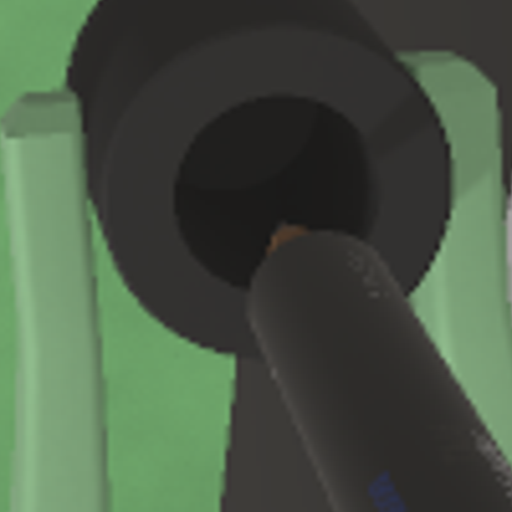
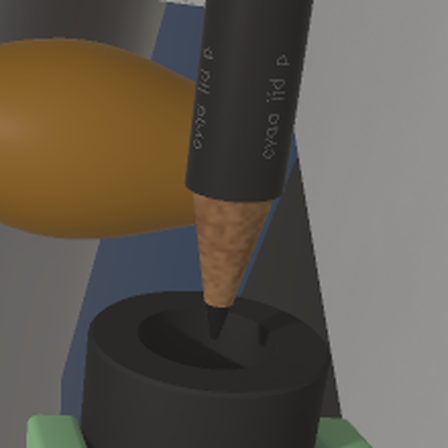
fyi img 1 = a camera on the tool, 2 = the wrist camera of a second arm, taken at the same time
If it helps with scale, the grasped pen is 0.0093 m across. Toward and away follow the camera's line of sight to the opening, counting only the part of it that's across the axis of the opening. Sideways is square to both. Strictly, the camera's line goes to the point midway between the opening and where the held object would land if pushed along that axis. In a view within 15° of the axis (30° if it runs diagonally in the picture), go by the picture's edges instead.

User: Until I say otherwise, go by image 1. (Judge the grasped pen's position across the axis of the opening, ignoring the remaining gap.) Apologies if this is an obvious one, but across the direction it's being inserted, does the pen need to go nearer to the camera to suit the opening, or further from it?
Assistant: nearer
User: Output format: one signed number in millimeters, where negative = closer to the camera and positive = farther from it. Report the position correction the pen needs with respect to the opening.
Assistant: -2
